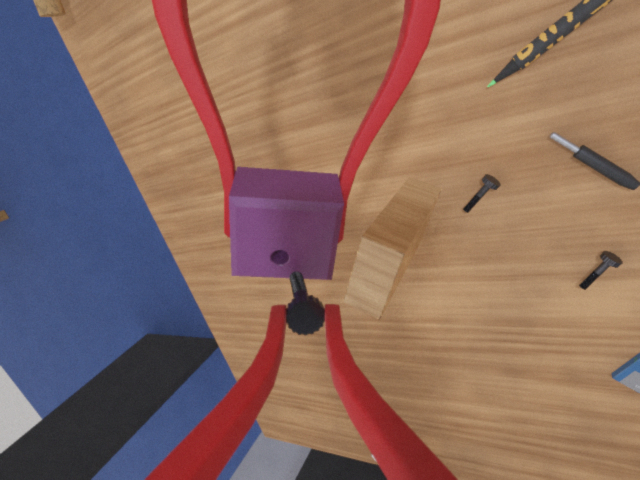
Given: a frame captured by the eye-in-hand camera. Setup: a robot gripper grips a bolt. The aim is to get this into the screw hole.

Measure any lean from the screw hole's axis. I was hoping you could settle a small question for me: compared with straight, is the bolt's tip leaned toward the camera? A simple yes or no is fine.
No
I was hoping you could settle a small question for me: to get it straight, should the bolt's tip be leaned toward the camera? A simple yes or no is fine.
Yes
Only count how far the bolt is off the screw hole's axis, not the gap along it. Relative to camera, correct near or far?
Near
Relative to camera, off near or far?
Far
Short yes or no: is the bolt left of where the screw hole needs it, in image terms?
No
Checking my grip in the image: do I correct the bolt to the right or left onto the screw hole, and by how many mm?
Left, 6 mm
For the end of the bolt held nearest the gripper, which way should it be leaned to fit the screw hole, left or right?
left
